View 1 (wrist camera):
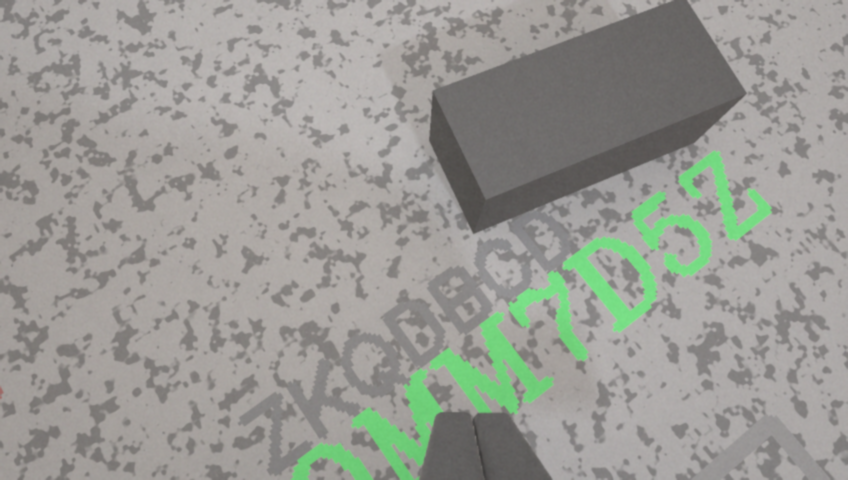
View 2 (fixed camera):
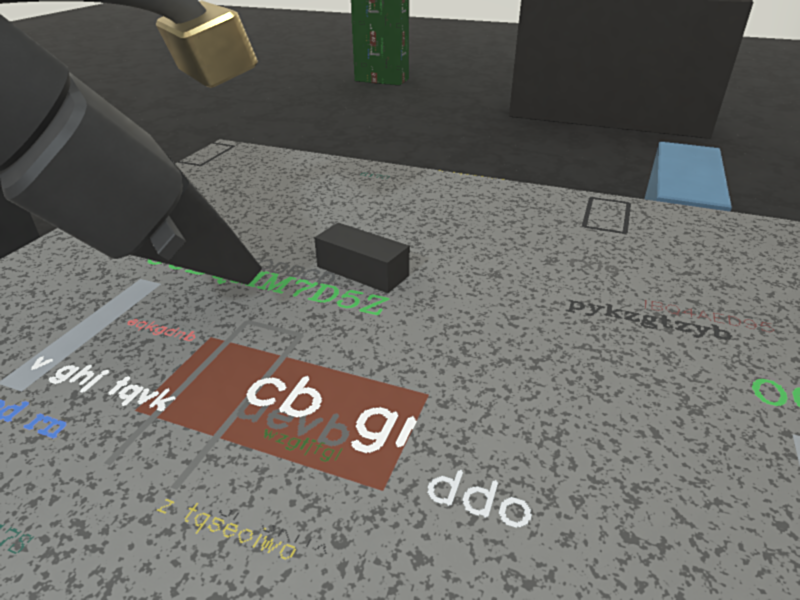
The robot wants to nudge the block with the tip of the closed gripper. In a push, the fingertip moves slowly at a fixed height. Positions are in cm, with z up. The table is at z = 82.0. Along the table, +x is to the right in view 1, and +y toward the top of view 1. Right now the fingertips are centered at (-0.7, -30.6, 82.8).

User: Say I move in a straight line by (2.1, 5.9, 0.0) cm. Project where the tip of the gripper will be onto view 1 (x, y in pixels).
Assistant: (575, 114)

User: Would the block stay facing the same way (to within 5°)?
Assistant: No
